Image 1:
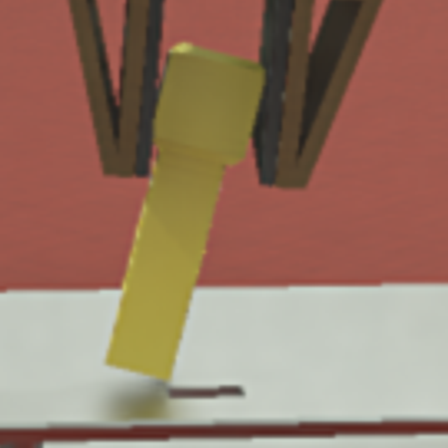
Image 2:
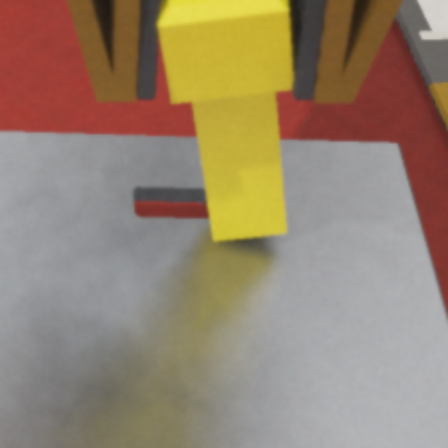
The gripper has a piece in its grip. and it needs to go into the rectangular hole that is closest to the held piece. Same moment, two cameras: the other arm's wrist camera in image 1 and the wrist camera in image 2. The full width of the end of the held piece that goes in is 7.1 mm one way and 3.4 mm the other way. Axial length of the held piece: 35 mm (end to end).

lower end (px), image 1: (137, 371)
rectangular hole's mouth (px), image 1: (206, 392)
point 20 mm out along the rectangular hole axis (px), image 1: (206, 205)
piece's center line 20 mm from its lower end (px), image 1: (183, 189)
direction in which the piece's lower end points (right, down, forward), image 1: [-0.24, 0.97, 0.03]
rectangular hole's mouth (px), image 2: (173, 202)
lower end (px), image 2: (249, 223)
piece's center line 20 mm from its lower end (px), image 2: (233, 88)
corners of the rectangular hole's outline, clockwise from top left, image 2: (131, 186), (211, 188), (216, 219), (135, 217)
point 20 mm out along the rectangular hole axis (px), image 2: (203, 42)
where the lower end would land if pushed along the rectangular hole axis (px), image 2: (246, 232)
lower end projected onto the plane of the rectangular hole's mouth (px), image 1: (137, 383)

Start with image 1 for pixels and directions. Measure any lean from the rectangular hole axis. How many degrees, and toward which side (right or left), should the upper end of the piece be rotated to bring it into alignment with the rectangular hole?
14° to the left

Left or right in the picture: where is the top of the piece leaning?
Right

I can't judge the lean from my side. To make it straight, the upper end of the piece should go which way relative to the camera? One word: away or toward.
toward

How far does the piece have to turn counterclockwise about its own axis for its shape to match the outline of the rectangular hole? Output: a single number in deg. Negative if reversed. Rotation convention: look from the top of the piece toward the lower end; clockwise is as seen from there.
3

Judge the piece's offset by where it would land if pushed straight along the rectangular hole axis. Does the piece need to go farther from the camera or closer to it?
Closer to the camera, by 3.3 mm.

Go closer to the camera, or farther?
Closer.

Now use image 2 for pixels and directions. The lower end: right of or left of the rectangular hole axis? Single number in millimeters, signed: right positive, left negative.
7.7

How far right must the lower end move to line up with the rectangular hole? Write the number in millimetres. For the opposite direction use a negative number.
-7.7
